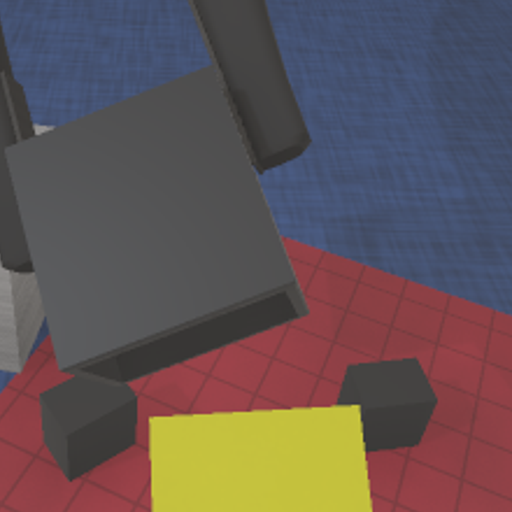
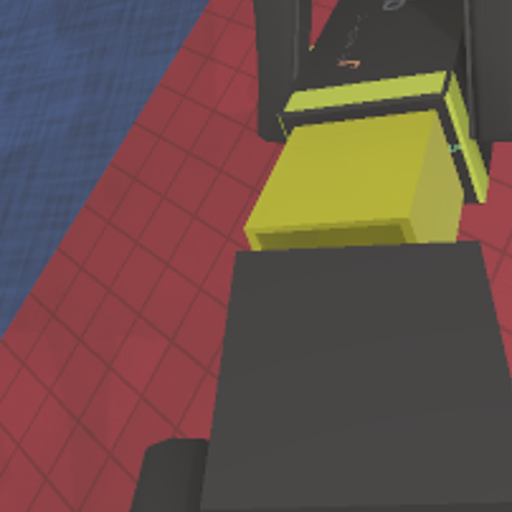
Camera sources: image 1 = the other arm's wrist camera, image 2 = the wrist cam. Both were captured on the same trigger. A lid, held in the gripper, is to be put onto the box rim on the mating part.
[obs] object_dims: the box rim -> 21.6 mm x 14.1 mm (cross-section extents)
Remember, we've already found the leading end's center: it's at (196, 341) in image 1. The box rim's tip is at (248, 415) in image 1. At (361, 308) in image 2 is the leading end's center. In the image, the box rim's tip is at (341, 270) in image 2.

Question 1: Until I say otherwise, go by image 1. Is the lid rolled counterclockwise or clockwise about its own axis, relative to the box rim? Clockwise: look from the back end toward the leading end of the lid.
clockwise

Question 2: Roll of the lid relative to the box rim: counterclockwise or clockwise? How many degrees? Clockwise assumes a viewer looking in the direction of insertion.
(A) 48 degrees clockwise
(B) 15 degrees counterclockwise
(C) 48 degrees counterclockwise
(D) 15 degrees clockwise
D

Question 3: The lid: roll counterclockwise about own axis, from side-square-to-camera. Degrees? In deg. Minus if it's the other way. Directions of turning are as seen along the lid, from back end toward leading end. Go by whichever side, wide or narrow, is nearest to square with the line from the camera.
-9

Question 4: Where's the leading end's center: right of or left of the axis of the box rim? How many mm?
left, 5 mm

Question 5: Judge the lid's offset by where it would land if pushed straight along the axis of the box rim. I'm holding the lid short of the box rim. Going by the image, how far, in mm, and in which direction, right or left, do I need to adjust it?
5 mm, right

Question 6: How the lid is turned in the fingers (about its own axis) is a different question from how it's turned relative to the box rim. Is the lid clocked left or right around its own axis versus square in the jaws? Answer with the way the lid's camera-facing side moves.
right

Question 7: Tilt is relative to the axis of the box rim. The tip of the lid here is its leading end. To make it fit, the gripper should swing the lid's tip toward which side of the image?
Left

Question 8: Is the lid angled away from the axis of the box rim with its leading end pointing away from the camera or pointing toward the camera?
toward

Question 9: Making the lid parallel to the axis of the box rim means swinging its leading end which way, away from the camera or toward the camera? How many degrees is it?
away, 3 degrees

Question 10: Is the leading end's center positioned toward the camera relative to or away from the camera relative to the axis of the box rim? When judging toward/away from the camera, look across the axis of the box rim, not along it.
toward

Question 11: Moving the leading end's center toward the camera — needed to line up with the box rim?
no

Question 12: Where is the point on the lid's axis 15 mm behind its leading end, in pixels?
(157, 221)

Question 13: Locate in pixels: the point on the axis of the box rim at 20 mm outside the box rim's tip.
(235, 241)

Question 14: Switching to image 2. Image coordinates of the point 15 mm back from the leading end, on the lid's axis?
(367, 440)

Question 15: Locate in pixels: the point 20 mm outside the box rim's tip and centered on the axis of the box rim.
(291, 419)

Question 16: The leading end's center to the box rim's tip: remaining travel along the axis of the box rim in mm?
8 mm

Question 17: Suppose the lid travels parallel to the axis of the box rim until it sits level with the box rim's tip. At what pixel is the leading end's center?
(377, 254)

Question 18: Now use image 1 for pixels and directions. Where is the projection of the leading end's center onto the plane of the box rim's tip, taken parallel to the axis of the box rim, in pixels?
(200, 417)

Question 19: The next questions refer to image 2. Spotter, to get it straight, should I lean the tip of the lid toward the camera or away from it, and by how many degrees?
Toward the camera, 4°

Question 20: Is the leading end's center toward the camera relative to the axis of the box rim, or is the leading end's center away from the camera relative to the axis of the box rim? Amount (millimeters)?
toward, 5 mm
